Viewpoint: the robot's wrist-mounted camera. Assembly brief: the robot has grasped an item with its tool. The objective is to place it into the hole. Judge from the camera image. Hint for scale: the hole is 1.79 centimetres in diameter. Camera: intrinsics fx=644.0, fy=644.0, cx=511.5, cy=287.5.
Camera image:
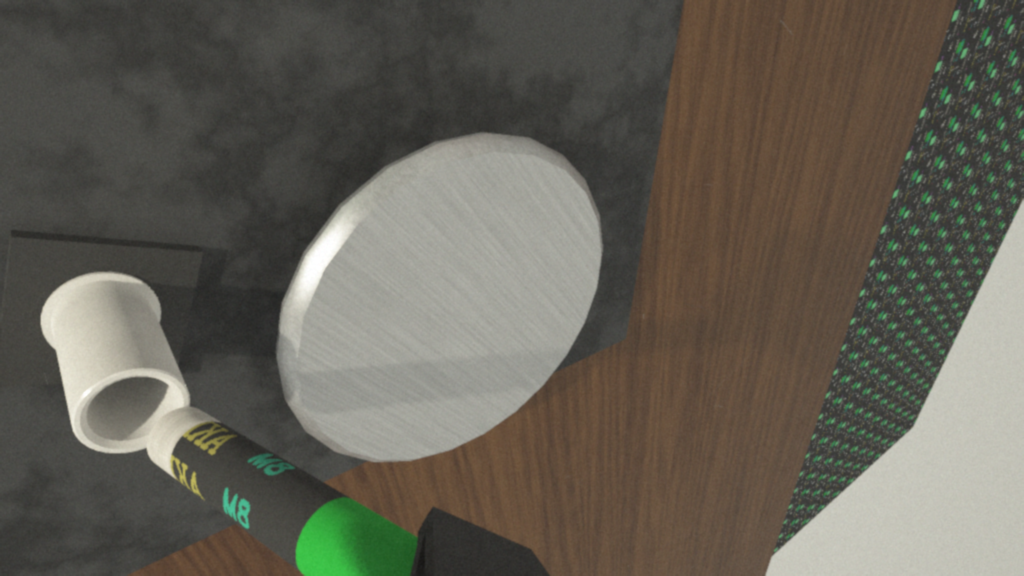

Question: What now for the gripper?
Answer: Tilt the item's tail end 16.3° to the left and 13.7° further from the camera, pivoting on its leading end. Shift the item 0.007 m to the left and 0.009 m nearer to the camera. Then push it straight in.
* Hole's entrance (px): (134, 412)
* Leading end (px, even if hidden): (178, 436)
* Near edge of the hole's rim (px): (123, 383)
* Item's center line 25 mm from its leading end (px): (232, 472)
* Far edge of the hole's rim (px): (144, 440)
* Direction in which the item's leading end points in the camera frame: [-0.78, -0.17, 0.60]
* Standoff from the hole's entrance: 0.002 m
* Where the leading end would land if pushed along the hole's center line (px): (175, 429)
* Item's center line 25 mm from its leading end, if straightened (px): (206, 509)
